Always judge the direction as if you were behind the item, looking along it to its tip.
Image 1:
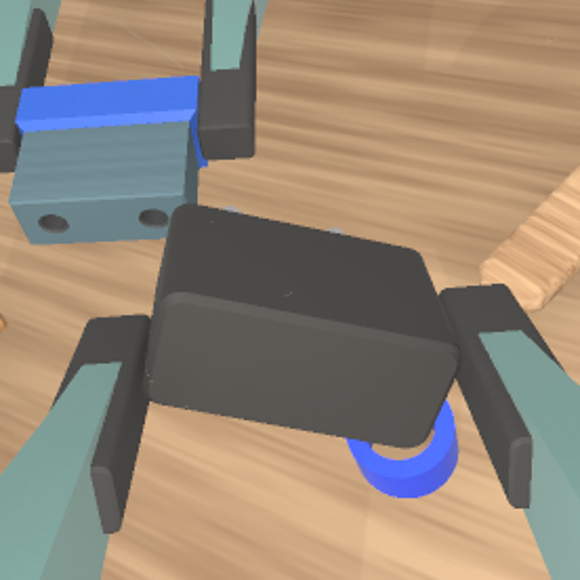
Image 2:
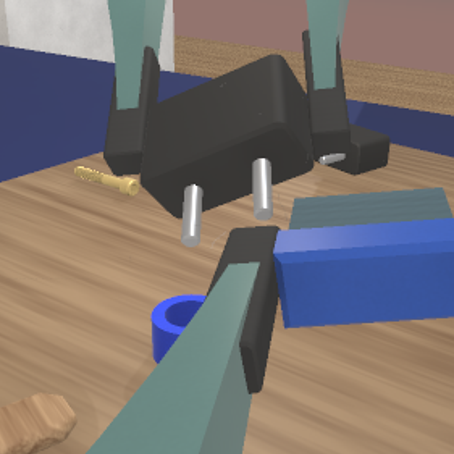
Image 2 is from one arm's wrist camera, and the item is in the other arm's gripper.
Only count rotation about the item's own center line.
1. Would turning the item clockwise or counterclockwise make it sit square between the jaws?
counterclockwise

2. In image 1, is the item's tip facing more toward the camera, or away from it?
away

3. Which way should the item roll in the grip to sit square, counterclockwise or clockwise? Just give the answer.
counterclockwise
